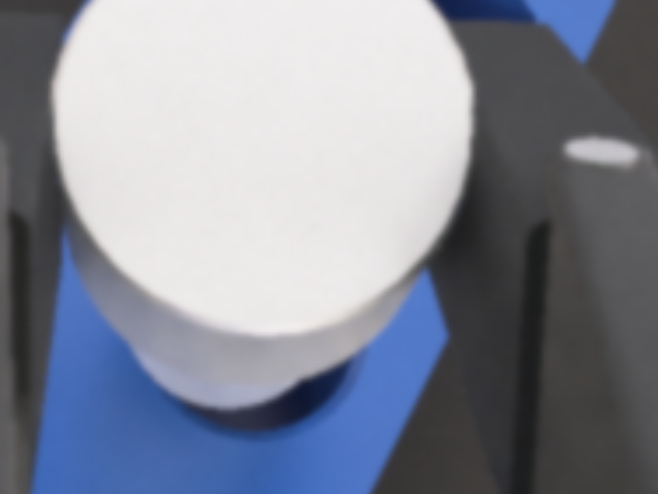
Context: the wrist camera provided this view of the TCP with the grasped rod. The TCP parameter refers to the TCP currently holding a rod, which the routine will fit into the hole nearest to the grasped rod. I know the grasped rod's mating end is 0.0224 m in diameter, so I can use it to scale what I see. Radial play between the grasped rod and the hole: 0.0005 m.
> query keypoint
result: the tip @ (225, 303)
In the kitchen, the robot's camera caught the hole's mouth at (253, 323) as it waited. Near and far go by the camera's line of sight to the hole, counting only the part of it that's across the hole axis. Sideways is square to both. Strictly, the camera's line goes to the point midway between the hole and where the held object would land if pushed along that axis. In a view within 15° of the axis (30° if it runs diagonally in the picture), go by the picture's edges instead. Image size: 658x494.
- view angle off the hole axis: 16.1°
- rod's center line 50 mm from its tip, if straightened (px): (296, 156)
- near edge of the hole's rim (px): (205, 416)
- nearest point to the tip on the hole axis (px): (263, 304)
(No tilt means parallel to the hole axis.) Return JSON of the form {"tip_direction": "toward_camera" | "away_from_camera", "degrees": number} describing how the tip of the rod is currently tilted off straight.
{"tip_direction": "away_from_camera", "degrees": 6.4}
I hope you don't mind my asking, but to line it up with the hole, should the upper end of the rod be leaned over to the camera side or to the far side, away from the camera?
Far side
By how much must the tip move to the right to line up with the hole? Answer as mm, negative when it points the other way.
3.6
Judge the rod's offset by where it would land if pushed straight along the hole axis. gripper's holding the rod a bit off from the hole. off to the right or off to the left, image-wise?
to the left
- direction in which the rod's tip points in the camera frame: [0.00, 0.33, 0.94]
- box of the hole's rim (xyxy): [148, 222, 357, 428]
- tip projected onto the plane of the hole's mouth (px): (216, 322)
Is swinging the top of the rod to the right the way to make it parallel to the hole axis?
yes
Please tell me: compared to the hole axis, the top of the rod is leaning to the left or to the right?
left
